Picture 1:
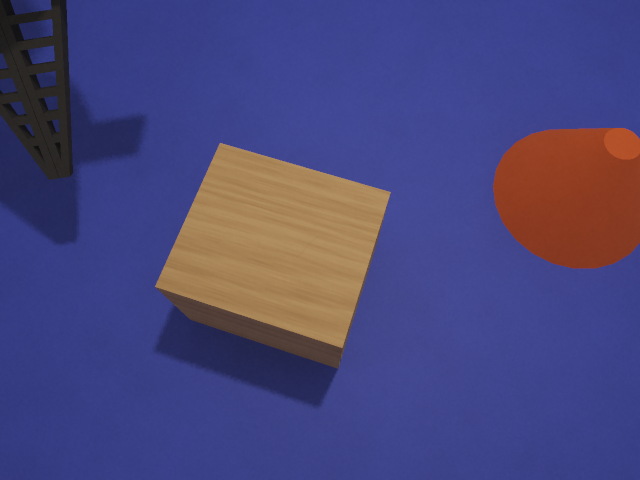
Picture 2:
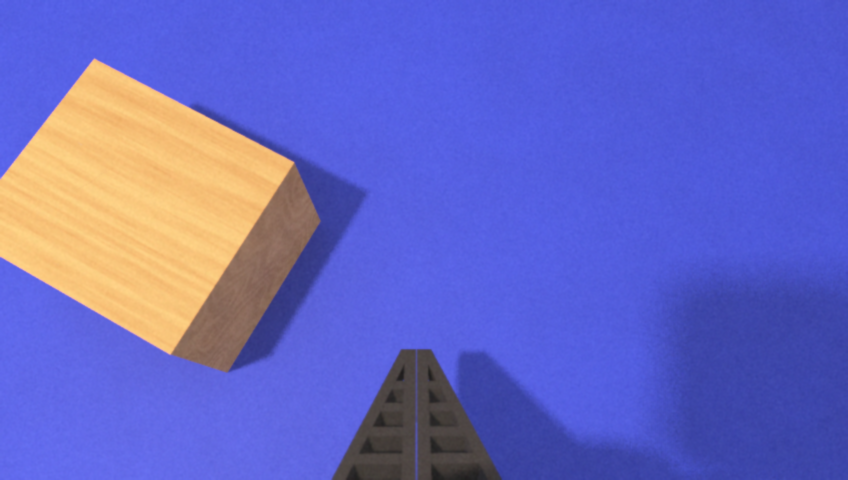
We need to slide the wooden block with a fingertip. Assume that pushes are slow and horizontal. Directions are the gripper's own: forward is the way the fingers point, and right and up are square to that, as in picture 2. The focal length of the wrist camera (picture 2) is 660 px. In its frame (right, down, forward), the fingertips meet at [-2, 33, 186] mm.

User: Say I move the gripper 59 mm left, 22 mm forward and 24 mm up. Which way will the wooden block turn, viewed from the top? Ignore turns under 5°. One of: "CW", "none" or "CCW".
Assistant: none

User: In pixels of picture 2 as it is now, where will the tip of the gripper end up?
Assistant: [215, 245]

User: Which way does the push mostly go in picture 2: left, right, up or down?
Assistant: left

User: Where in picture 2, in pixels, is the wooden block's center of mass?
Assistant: [165, 226]

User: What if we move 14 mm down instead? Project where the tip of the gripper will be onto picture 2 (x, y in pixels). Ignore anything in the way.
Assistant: [416, 393]
